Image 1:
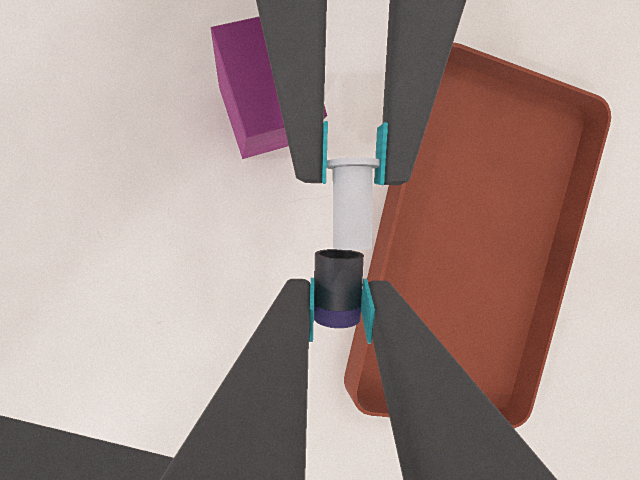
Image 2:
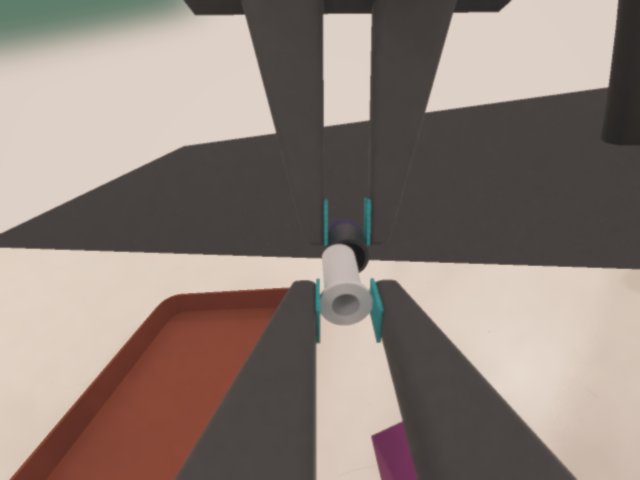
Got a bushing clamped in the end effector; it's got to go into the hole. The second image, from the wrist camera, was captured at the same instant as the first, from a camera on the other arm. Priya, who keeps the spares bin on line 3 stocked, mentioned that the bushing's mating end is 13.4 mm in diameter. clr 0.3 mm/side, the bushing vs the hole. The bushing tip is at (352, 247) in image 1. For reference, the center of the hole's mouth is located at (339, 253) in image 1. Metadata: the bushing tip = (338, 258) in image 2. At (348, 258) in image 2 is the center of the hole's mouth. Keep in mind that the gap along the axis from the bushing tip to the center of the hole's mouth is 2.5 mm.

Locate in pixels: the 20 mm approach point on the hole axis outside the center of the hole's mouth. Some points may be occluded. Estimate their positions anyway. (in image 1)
(341, 196)
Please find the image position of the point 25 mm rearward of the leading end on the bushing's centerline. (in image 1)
(352, 174)
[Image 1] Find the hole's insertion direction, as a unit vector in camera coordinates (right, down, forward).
[-0.02, 0.98, 0.20]
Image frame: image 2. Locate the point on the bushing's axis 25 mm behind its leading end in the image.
(344, 297)
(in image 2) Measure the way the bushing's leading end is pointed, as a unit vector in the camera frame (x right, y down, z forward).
[-0.03, -0.50, 0.87]
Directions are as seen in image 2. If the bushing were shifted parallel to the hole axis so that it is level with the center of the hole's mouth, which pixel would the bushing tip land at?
(337, 256)
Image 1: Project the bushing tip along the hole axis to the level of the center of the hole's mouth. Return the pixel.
(352, 254)
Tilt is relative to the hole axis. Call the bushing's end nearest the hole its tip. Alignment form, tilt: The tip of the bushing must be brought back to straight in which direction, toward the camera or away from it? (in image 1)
The tip must be brought back 5° away from the camera.
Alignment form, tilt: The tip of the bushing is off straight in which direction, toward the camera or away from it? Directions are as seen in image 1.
The tip is off straight by 5° toward the camera.
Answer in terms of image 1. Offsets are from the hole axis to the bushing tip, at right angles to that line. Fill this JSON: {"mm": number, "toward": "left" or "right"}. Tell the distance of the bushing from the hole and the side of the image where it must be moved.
{"mm": 4.5, "toward": "left"}
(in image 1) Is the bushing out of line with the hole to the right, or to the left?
right
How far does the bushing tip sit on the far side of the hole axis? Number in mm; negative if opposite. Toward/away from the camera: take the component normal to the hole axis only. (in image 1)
-0.6
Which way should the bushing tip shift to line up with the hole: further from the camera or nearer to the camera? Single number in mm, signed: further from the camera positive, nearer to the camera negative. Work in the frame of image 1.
0.6
